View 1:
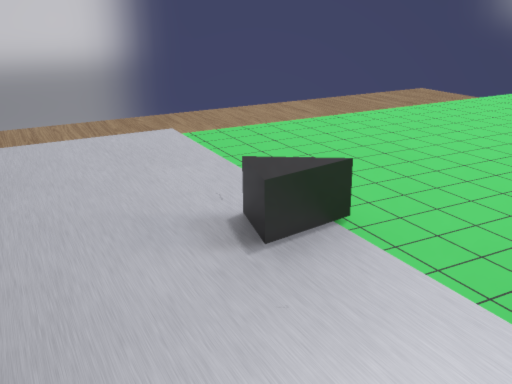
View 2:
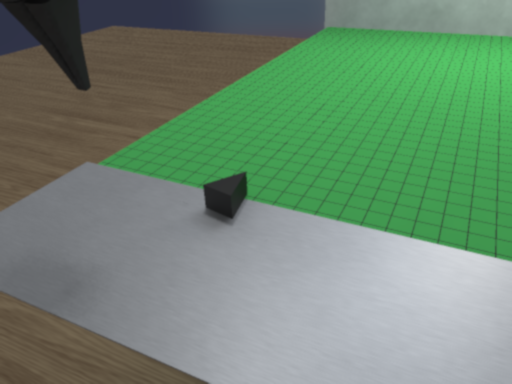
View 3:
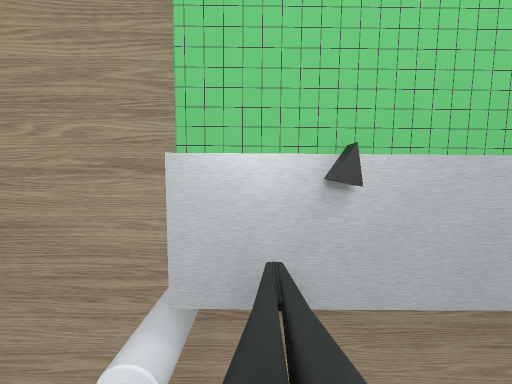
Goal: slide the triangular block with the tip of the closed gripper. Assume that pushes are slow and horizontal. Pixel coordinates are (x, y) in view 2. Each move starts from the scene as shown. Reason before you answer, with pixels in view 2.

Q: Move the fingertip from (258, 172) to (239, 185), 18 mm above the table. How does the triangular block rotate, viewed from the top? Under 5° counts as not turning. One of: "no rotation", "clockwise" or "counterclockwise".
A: Center of mass: (227, 195)
The line of the push goes through the center of mass.
That leaves almost no lever to turn it.
Answer: no rotation

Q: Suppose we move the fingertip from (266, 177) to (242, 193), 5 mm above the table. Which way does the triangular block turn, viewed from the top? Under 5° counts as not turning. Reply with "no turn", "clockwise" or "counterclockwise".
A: Center of mass: (227, 195)
Looking along the push, its line passes 1 mm left of the center of mass.
That leaves almost no lever to turn it.
Answer: no turn

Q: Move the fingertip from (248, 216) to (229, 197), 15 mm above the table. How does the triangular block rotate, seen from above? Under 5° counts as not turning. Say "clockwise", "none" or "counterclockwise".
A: Center of mass: (227, 195)
Looking along the push, its line passes 1 mm left of the center of mass.
The fingertip meets that side 43° from head-on, so it slides along it, and the force ends up left of the center of mass.
That turns it clockwise.
Answer: clockwise

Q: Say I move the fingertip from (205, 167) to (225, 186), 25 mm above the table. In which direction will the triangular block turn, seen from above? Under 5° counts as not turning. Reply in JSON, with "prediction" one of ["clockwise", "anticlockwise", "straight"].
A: Center of mass: (227, 195)
The line of the push goes through the center of mass.
That leaves almost no lever to turn it.
Answer: {"prediction": "straight"}
